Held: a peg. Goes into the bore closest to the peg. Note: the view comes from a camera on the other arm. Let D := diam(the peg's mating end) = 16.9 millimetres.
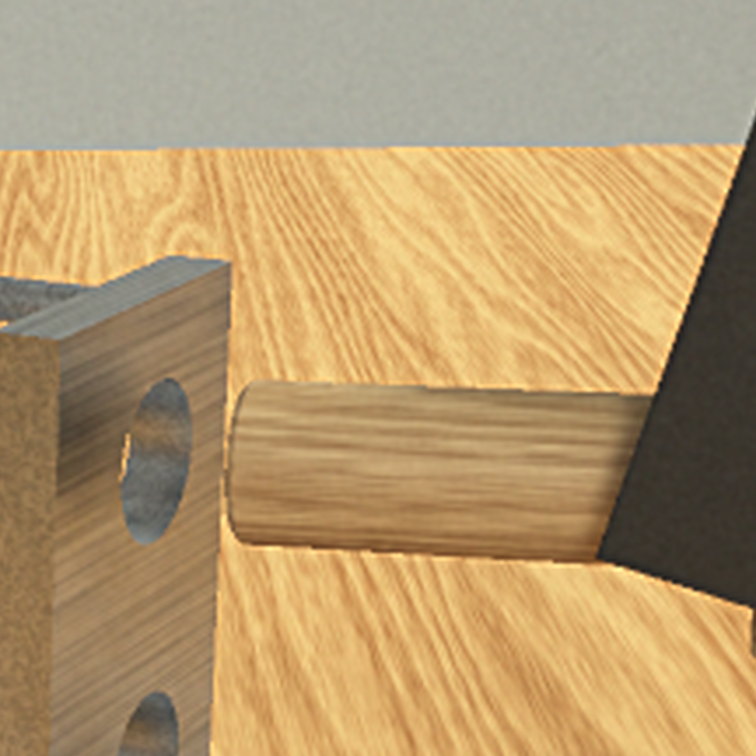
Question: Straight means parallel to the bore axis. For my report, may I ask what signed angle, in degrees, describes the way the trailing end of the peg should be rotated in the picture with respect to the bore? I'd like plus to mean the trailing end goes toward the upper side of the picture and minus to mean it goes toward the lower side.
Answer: -5°
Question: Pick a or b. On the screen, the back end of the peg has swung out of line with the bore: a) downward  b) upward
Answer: b
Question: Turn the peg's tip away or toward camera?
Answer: away
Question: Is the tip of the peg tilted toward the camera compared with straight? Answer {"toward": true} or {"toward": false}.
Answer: {"toward": true}
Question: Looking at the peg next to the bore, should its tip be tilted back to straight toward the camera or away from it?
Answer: Its tip should be tilted back away from the camera.
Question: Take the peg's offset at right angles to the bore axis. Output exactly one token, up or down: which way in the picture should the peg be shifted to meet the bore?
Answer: down
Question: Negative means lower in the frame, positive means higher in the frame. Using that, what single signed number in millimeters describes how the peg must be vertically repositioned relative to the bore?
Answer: -1.1 mm
